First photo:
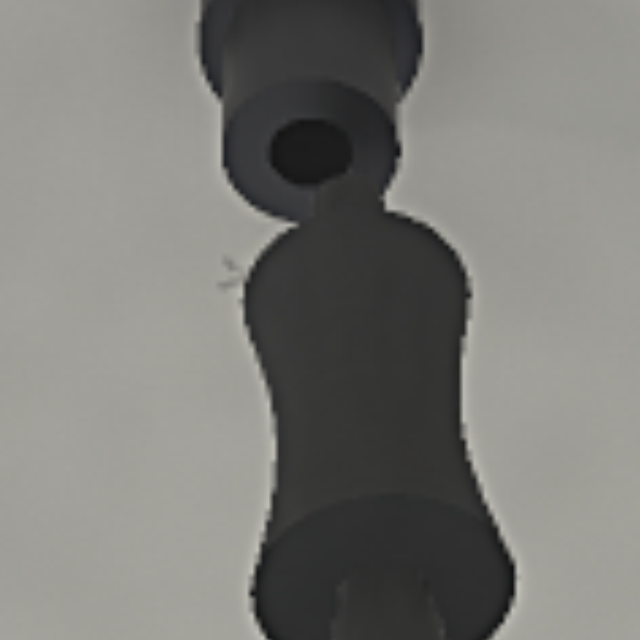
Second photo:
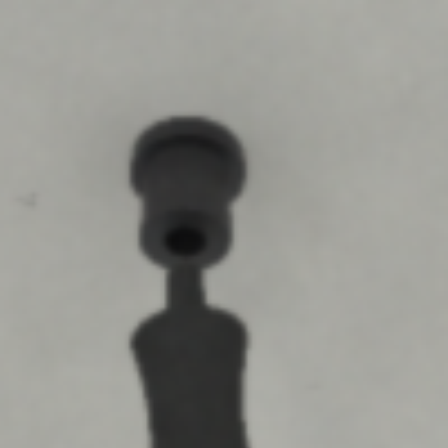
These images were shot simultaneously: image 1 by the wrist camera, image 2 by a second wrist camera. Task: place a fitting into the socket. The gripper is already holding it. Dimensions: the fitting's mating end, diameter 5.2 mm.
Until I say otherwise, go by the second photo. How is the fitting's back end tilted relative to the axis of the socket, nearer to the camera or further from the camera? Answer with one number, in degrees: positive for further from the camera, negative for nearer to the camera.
-0.9

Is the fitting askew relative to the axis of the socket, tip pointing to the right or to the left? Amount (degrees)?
Left, 5.1°

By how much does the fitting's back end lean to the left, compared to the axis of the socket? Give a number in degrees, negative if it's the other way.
-5.1

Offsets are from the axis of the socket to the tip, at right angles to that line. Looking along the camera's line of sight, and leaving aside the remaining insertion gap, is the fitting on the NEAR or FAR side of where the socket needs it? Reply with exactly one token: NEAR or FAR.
FAR

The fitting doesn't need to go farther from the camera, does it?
No, it doesn't.
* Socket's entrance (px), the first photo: (310, 153)
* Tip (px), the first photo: (347, 204)
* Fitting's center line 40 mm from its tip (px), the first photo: (386, 621)
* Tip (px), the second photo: (184, 275)
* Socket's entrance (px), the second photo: (185, 241)
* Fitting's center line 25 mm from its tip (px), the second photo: (197, 433)
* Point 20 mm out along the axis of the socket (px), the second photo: (181, 363)
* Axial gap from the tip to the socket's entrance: 3 mm
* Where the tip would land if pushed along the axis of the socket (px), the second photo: (184, 257)
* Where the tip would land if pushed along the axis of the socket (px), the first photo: (346, 175)
